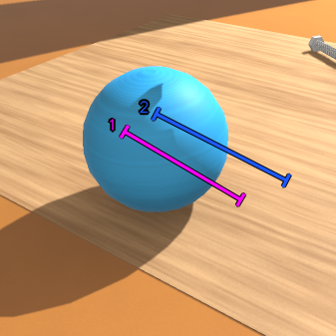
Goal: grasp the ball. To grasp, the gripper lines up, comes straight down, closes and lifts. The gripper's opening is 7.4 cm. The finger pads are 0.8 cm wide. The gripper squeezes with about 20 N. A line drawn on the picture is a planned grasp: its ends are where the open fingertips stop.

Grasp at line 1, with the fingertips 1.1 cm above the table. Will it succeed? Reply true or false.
true
